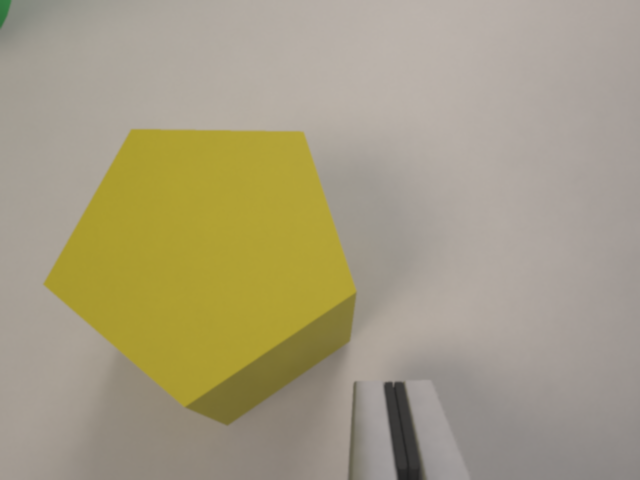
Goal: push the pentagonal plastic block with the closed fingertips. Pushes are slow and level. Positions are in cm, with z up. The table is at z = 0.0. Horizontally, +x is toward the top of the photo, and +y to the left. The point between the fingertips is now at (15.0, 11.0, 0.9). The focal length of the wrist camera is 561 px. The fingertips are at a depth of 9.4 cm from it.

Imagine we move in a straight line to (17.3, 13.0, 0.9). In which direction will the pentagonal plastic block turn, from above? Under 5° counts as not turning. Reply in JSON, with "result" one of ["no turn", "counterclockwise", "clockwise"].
{"result": "counterclockwise"}
